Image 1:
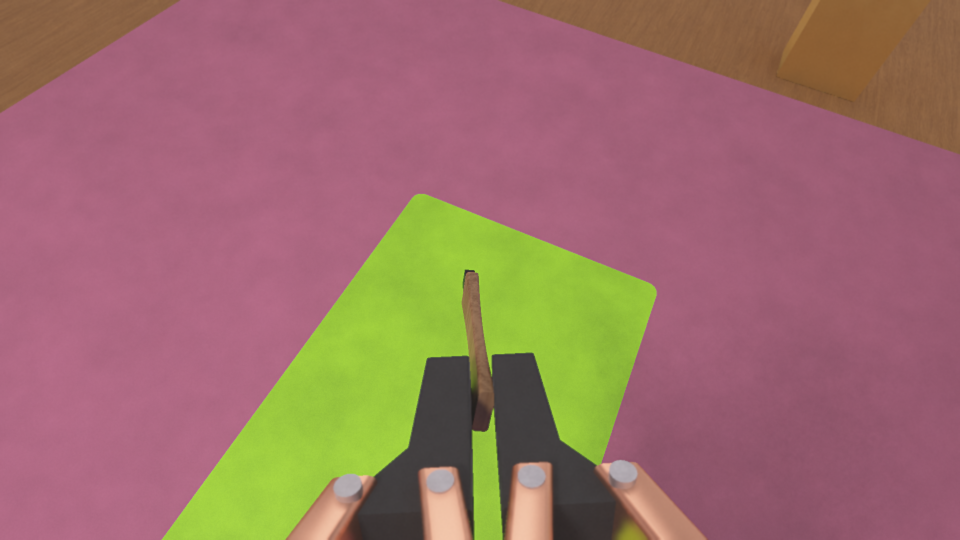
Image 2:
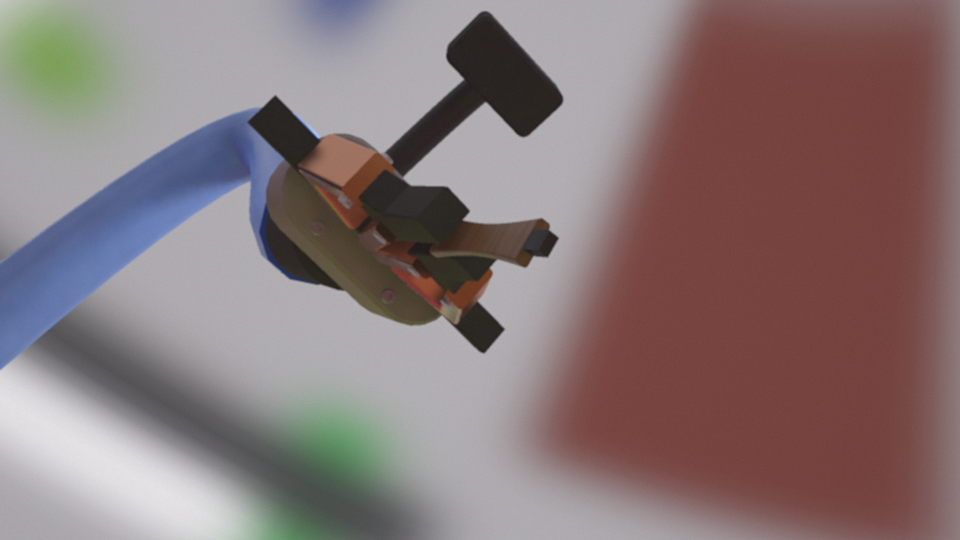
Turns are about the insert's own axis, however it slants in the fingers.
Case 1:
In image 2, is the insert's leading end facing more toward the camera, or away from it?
Toward

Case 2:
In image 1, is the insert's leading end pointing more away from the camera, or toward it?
Away

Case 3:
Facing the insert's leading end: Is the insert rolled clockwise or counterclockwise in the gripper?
Counterclockwise
